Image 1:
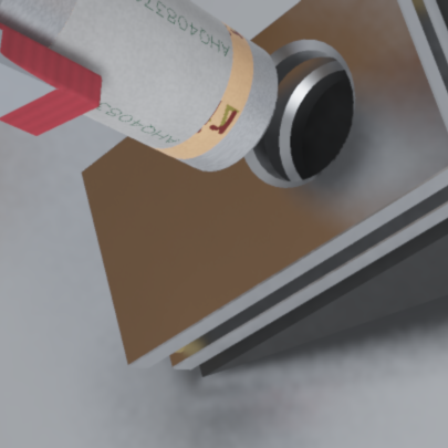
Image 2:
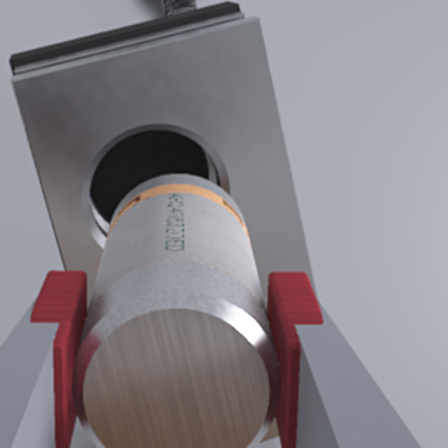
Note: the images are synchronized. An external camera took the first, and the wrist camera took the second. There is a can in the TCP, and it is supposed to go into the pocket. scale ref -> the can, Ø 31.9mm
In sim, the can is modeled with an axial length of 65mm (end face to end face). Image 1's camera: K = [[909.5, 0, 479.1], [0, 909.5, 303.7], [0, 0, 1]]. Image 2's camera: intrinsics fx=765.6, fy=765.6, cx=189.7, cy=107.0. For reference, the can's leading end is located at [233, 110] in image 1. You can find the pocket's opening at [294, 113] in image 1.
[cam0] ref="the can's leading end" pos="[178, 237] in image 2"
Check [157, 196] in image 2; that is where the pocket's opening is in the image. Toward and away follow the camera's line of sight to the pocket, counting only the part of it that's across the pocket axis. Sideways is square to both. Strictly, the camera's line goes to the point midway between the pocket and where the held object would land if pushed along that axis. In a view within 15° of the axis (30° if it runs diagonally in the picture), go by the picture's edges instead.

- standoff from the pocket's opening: 17 mm
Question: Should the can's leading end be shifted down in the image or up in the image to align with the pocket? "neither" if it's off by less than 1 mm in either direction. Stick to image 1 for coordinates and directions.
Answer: up
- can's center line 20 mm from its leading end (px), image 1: [165, 72]
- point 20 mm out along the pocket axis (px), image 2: [168, 223]
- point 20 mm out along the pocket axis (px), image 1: [236, 89]
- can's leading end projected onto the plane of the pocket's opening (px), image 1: [281, 129]
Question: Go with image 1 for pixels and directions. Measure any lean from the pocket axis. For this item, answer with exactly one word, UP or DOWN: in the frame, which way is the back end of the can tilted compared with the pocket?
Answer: UP
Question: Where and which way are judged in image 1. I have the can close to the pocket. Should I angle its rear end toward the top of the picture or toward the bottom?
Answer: Bottom
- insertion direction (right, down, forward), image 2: [-0.17, -0.19, 0.97]
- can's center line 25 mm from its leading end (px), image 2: [177, 283]
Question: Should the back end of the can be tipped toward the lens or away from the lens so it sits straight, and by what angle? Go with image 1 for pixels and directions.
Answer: Toward the lens, 6°
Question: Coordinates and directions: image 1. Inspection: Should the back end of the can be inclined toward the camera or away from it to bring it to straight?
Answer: The back end should be inclined 6° toward the camera.
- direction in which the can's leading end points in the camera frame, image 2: [-0.01, -0.20, 0.98]
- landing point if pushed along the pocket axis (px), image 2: [167, 214]
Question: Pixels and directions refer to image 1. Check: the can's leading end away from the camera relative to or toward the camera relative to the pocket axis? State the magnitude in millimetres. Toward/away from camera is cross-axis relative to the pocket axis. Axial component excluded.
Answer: 2 mm away
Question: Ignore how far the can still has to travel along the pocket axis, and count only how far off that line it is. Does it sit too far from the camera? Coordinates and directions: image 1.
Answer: Yes.
